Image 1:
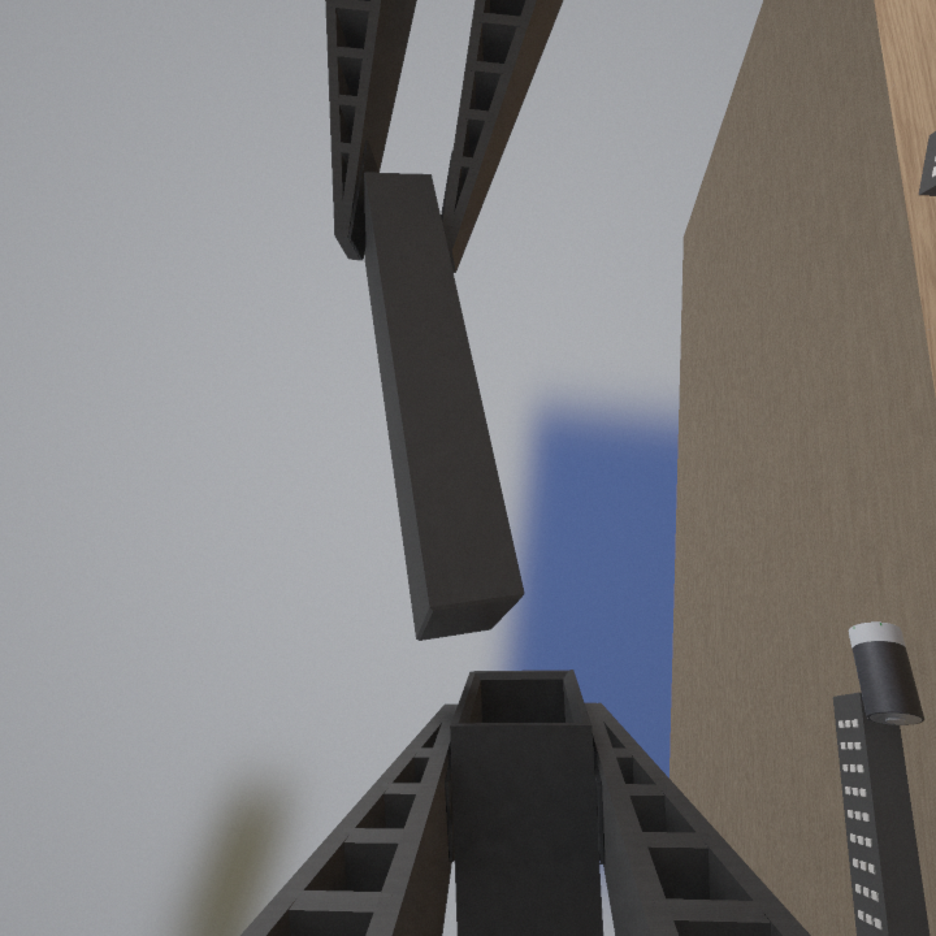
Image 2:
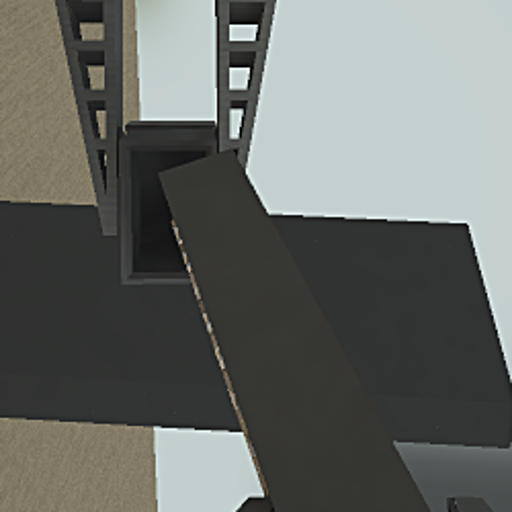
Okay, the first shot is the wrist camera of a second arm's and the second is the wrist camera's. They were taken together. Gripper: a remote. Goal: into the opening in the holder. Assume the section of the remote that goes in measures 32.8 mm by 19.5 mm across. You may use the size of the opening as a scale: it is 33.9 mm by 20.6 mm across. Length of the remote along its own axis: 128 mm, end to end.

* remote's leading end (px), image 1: (465, 621)
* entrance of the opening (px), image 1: (520, 693)
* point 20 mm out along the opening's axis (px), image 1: (516, 601)
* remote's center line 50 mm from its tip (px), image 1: (432, 428)
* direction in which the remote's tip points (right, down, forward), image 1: [0.18, 0.89, -0.42]
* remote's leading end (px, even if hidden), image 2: (212, 213)
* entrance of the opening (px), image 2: (168, 212)
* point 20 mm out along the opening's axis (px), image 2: (167, 224)
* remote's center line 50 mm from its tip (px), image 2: (259, 323)
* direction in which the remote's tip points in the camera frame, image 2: [-0.27, -0.43, 0.86]
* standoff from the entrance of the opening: 16 mm
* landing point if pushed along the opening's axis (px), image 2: (210, 204)
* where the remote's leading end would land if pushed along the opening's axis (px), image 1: (468, 697)

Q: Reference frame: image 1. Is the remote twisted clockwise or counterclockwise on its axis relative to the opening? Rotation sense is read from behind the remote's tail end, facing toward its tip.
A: counterclockwise

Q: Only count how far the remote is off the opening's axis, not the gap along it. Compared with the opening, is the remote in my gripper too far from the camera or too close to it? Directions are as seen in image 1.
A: It's too close to the camera.

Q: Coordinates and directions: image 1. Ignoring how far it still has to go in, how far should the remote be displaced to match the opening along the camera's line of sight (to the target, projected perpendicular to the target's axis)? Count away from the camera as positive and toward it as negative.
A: +1 mm

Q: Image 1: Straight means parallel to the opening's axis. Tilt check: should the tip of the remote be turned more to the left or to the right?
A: left

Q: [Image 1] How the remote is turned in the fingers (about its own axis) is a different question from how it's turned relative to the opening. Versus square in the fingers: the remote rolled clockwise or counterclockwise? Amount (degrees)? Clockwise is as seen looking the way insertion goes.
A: counterclockwise, 9 deg

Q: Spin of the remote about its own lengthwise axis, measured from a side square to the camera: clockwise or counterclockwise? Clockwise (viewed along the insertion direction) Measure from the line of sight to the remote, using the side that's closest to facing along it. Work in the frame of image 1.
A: counterclockwise

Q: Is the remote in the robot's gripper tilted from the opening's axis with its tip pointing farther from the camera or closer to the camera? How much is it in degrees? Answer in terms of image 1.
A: closer, 20 deg

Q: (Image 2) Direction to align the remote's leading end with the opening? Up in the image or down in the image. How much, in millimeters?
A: down, 2 mm
